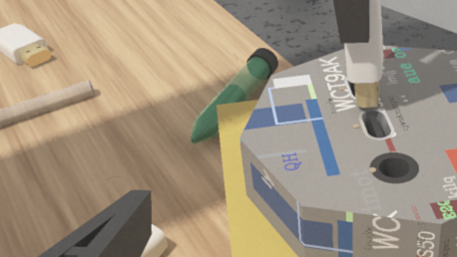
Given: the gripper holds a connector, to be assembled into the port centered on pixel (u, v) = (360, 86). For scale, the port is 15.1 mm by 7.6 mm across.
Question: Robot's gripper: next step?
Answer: Tilt the connector's tail end 4 deg to the right and 2 deg toward the viewer, pivoting on its lower end. Turn it 17 deg anticlockwise, as seen from its tail end. Move the connector 2 mm to the left and 9 mm away from the viewer. Then slide it straight in.
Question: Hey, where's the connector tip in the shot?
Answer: [367, 96]
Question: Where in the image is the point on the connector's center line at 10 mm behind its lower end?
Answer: [366, 70]
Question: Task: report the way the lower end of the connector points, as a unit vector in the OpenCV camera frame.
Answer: [0.11, 0.83, 0.55]
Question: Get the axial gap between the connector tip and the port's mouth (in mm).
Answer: 2
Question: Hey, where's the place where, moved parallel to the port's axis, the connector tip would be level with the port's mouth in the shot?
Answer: [367, 101]
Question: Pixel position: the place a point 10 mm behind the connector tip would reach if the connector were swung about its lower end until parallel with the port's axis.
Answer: [368, 70]
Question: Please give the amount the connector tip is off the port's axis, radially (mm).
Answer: 9
